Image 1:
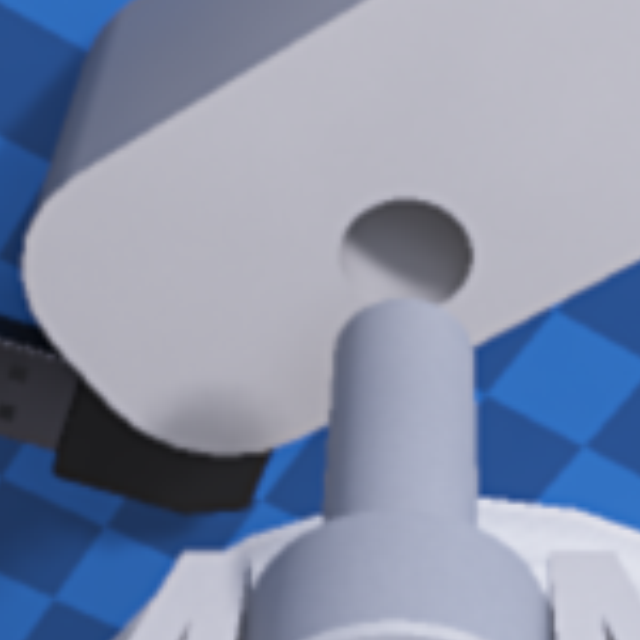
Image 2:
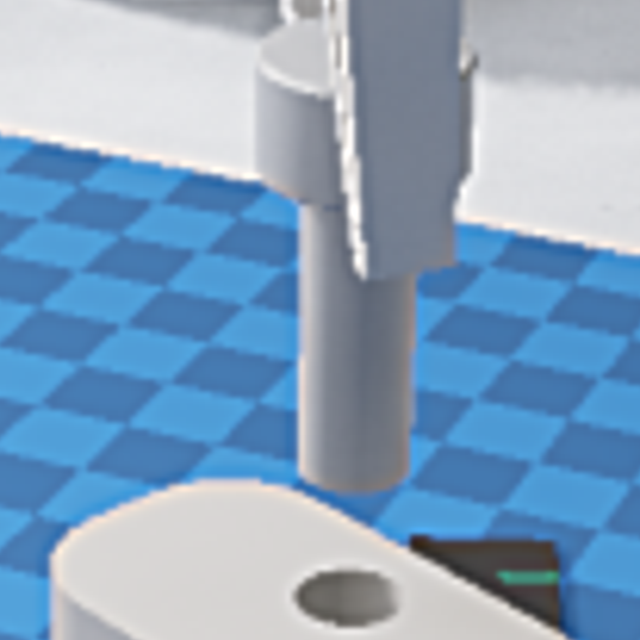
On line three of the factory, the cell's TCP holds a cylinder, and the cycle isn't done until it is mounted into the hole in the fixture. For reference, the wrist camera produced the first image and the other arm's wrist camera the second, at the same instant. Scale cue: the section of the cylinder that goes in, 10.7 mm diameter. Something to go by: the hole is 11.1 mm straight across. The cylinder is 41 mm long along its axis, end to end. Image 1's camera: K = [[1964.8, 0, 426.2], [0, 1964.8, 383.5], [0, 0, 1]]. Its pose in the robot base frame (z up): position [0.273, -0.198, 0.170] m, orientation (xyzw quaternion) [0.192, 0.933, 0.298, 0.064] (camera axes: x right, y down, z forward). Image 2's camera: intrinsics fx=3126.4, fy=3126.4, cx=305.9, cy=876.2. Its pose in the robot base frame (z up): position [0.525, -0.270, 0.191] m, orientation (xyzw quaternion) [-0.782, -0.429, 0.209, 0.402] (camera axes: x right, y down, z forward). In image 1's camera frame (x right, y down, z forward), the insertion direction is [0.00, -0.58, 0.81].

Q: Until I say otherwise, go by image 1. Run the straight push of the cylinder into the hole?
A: Yes. It's lined up and straight, so push it straight in.
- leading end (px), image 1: (403, 356)
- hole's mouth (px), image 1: (406, 256)
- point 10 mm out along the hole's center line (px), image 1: (404, 324)
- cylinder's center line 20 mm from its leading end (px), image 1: (400, 524)
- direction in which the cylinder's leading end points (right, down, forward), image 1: [0.00, -0.58, 0.81]
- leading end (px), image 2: (353, 466)
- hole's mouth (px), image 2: (349, 597)
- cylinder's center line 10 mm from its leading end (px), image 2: (356, 371)
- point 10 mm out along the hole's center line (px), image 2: (352, 507)
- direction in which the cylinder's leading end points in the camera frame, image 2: [-0.02, 0.81, 0.59]
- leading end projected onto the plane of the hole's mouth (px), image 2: (349, 597)
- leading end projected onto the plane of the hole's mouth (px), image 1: (405, 256)
